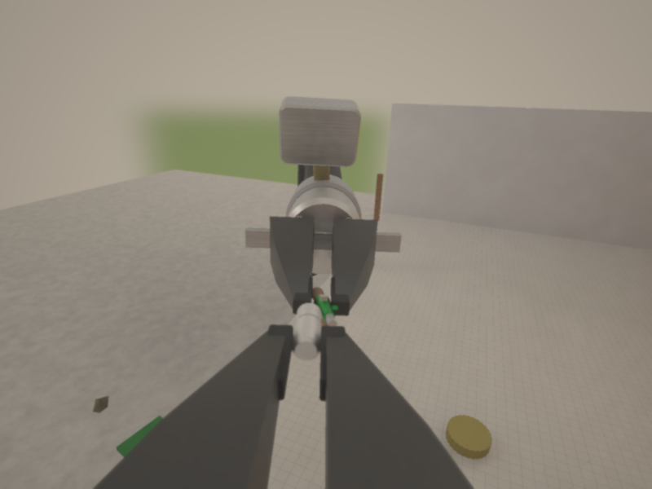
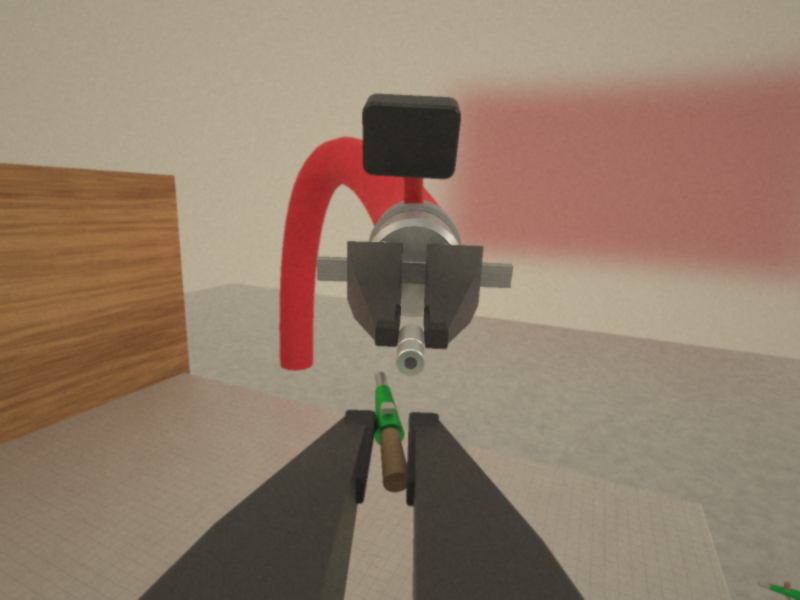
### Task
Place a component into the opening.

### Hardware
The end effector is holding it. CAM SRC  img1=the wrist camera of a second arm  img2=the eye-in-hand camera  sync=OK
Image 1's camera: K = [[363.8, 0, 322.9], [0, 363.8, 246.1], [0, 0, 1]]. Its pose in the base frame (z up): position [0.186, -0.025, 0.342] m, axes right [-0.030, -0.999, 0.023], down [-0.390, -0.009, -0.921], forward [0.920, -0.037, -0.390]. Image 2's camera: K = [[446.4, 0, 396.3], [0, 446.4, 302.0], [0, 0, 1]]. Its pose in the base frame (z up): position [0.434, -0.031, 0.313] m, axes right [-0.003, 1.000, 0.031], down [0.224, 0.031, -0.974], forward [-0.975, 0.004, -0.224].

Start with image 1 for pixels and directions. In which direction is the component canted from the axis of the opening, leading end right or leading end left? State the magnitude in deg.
9.8° right
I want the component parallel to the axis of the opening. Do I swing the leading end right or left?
Left
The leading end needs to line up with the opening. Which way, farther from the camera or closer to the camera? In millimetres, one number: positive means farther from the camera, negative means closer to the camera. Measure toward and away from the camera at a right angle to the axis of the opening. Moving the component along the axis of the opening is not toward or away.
-5
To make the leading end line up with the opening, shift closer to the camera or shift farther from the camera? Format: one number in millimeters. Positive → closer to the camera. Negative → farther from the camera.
5
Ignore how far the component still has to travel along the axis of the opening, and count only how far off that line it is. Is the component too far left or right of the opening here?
right
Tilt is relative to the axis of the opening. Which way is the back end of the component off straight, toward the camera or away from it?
Away from the camera, by 9.2°.
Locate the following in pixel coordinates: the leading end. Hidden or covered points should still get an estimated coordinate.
(332, 324)
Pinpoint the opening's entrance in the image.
(309, 313)
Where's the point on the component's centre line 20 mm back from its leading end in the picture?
(324, 307)
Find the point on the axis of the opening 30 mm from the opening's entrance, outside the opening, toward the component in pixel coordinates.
(312, 281)
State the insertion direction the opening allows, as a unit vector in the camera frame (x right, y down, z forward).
[-0.01, 0.32, -0.95]
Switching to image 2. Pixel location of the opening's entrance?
(410, 363)
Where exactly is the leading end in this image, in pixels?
(380, 376)
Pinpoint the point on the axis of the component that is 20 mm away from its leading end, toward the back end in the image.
(387, 420)
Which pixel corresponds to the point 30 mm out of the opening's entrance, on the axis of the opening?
(408, 415)
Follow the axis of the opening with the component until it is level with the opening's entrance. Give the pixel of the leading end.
(380, 375)
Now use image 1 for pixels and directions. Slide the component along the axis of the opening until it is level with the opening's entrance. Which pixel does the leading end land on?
(332, 325)
